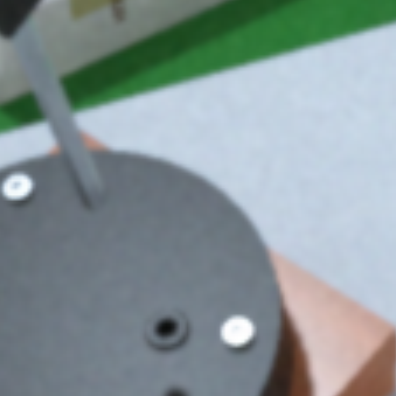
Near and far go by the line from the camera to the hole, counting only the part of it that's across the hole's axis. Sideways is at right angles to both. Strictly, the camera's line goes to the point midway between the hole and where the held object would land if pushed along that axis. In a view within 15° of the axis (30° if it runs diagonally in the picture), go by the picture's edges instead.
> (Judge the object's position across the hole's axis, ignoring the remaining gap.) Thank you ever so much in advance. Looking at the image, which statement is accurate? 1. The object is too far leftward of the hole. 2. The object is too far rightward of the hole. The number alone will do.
1
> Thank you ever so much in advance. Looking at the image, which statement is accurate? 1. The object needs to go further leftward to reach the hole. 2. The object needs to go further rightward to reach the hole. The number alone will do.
2
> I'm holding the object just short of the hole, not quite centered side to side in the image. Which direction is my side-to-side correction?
Rightward.
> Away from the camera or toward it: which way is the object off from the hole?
away
